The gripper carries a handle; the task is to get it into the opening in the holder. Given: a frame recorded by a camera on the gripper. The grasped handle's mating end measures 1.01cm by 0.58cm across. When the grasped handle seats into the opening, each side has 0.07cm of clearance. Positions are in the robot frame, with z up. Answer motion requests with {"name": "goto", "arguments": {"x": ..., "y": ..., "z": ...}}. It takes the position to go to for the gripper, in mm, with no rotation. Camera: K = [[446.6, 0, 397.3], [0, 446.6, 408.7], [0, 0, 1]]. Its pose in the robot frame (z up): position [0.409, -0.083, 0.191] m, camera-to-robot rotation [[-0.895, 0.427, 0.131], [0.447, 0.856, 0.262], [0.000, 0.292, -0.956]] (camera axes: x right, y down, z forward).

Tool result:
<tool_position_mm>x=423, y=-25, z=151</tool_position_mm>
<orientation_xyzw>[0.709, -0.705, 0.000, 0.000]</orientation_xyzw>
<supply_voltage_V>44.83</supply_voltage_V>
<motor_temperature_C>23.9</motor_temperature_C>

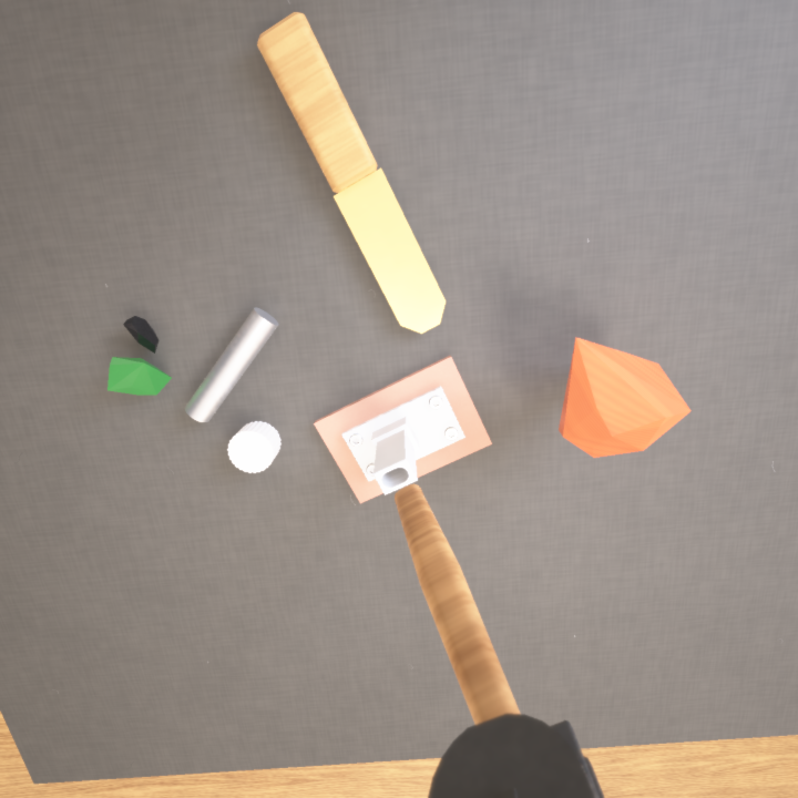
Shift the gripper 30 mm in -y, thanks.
{"name": "goto", "arguments": {"x": 423, "y": -55, "z": 151}}
